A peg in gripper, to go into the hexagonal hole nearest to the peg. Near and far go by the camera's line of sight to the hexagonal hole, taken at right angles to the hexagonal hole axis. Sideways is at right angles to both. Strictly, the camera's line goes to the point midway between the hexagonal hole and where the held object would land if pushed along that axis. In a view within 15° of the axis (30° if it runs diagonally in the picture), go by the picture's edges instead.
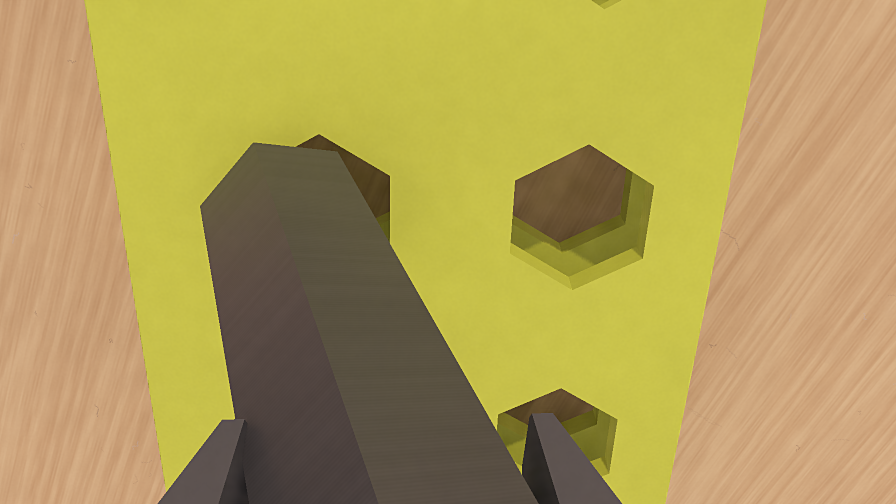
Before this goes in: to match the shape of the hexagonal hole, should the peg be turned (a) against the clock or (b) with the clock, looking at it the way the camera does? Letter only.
b
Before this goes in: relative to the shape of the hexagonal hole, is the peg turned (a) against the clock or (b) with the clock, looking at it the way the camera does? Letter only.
a
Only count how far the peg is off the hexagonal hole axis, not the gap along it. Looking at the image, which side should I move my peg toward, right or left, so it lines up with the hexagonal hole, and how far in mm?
Right, 6.6 mm
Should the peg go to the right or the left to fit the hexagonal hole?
It should go to the right.
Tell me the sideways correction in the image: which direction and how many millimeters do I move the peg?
Right, 6.6 mm
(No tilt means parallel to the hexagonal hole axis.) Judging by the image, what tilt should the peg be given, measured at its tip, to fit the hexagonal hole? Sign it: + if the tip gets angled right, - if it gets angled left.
23°
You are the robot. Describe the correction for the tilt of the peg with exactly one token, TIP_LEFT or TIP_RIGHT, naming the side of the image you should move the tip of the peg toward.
TIP_RIGHT
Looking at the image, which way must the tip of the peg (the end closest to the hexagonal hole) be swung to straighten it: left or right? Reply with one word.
right
